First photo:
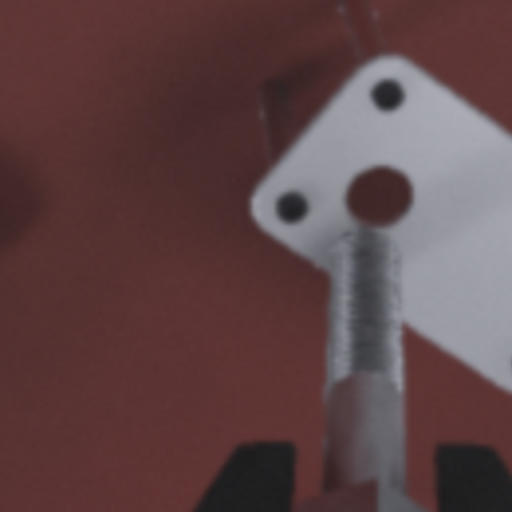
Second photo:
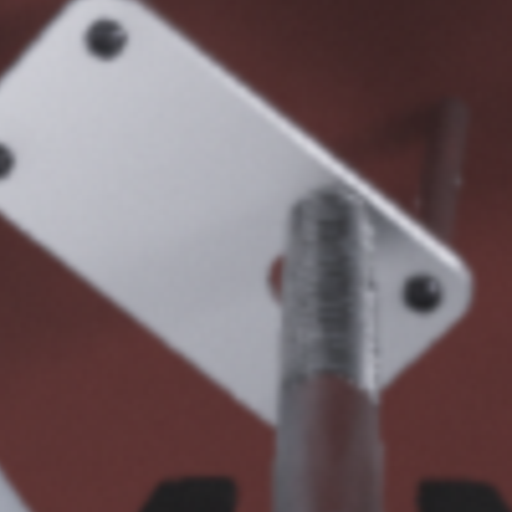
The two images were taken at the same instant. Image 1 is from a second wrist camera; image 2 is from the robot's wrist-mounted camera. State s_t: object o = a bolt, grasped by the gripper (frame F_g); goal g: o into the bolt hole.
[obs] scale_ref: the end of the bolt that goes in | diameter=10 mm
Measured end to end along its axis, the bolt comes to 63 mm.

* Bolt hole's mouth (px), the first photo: [379, 197]
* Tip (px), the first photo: [365, 255]
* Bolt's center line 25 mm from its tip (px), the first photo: [364, 362]
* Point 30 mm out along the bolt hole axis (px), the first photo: [414, 314]
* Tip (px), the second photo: [328, 223]
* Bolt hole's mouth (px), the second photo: [311, 284]
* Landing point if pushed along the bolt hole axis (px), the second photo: [329, 219]
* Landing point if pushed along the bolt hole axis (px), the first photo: [364, 252]

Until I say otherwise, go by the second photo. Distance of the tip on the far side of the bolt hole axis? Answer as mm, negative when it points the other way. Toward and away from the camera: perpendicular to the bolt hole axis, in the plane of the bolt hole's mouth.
-9

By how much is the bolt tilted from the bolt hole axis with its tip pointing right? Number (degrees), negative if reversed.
-7

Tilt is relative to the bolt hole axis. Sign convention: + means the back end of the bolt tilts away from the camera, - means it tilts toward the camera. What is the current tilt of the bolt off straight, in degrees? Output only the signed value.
-3
